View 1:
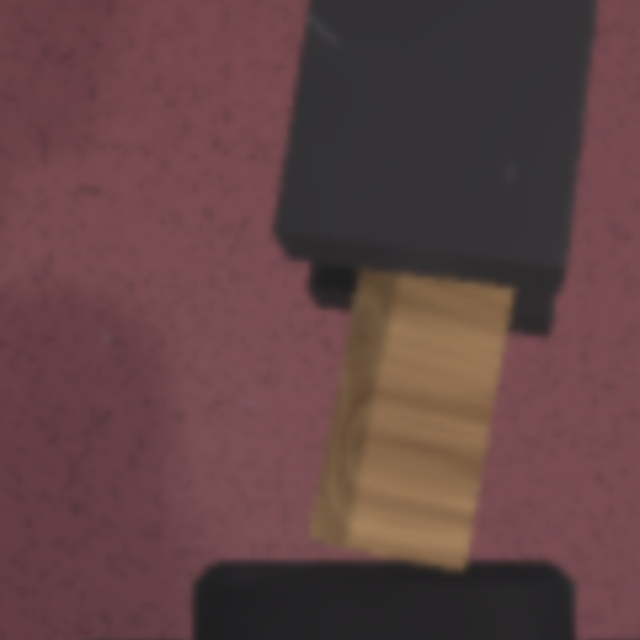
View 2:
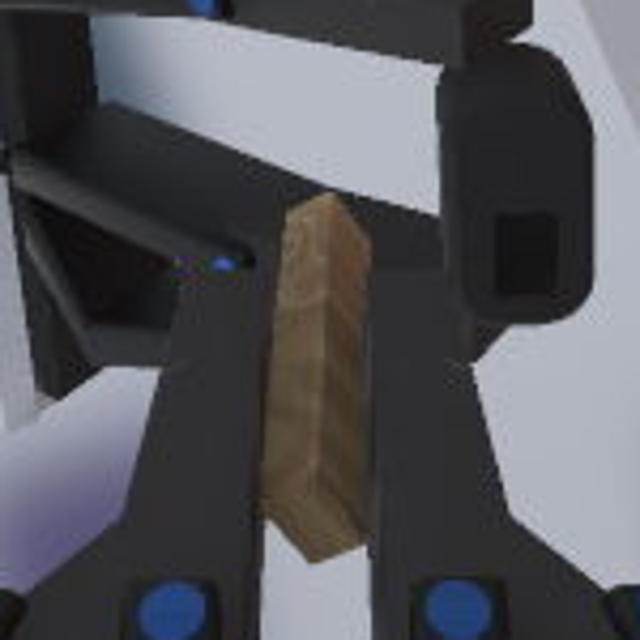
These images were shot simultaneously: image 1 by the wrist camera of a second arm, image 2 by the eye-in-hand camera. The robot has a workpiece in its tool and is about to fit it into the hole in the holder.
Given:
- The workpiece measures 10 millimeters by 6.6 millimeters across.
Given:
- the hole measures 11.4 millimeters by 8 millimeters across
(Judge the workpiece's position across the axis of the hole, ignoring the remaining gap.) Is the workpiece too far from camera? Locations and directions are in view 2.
No
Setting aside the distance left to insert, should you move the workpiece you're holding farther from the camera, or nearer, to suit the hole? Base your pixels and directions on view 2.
Farther
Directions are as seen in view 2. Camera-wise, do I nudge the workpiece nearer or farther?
farther
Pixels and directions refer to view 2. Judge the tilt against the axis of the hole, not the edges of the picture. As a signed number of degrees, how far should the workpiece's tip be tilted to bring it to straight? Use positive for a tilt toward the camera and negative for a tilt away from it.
-11°
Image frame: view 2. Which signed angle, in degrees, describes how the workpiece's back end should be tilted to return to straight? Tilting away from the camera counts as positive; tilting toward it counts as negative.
-11°
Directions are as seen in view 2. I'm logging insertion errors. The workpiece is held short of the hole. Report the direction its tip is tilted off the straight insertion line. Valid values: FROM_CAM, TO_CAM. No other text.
TO_CAM
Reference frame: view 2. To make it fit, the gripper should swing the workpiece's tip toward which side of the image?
Left
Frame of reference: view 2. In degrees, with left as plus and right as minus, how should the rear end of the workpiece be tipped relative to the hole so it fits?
-2°
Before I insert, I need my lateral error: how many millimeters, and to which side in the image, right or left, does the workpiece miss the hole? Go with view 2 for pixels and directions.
24 mm, left
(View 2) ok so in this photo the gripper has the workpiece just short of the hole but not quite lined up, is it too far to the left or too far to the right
too far to the left
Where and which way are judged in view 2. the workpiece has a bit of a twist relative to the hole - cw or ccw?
ccw
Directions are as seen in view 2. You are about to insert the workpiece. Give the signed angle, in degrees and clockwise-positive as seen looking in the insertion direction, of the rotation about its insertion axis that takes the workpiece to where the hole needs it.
+28°
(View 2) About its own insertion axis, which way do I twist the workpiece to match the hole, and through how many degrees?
Clockwise, through 28 degrees.
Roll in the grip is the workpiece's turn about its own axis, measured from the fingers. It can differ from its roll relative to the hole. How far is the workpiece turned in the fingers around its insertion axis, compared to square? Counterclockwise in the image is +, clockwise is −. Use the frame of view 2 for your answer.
32°
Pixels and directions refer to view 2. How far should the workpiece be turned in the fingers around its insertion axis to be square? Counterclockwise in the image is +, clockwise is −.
-32°
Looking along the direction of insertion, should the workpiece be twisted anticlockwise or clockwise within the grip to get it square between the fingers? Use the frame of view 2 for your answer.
clockwise
